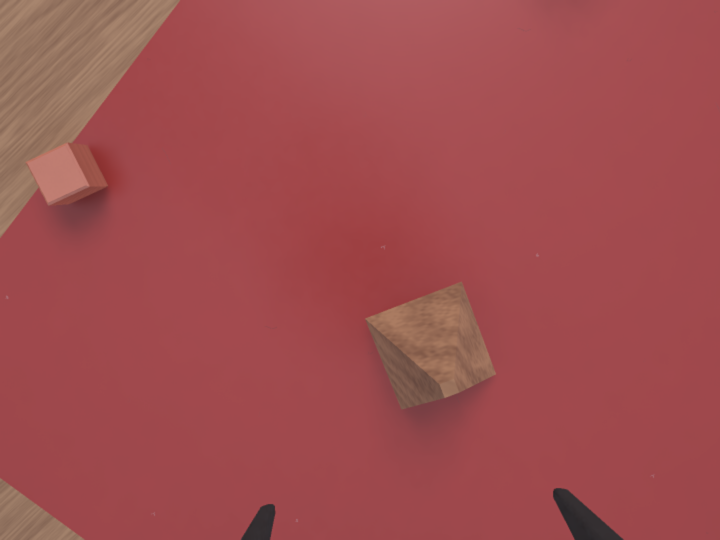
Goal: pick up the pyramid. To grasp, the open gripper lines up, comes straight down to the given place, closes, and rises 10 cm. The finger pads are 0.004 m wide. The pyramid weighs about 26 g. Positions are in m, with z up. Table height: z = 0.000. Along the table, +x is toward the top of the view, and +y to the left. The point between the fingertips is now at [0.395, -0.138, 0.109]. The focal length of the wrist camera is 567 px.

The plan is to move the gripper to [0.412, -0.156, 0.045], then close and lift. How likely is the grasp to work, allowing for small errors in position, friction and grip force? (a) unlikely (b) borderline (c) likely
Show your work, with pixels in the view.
Open fingertips: [347, 370] and [547, 358]
Their height above the table: 0.045 m
Way in: clear.
The fingers overlap it by 0.006 m from their tips.
They meet a corner or a slope.
That's too steep for friction to hold.
Answer: a

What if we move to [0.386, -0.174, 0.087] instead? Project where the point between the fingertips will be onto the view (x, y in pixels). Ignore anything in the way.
[524, 488]

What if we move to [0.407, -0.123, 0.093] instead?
[359, 436]
